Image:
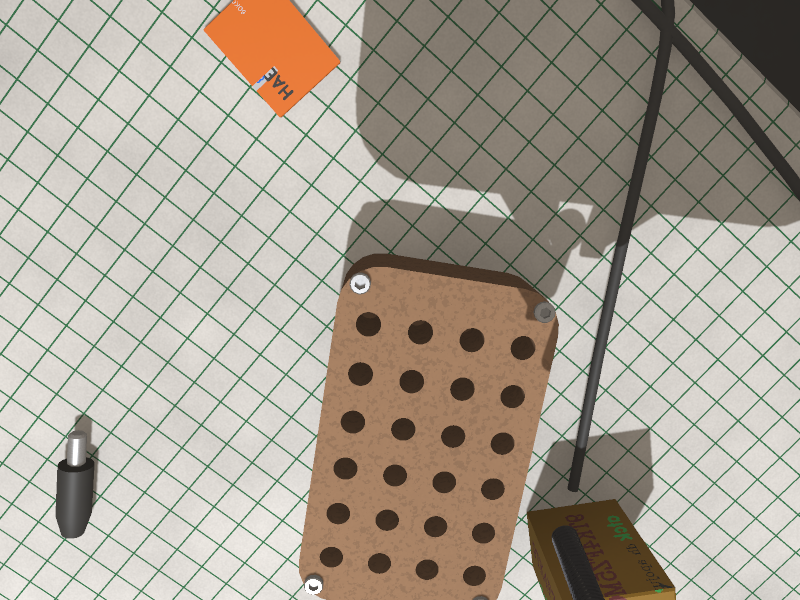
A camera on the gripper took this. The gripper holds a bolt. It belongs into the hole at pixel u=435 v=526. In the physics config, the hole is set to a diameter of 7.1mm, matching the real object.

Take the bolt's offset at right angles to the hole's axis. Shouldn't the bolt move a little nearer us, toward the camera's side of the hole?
No
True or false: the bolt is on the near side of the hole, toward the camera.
True
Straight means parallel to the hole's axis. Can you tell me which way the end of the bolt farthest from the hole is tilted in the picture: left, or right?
Left
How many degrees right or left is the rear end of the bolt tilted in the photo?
2° left.
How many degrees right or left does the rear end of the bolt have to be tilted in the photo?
2° right.
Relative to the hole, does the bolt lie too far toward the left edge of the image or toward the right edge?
It lies too far toward the right edge.
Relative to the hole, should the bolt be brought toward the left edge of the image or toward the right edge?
It should be brought toward the left edge.
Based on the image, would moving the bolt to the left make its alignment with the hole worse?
No
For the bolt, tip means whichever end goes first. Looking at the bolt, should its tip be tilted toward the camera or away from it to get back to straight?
away
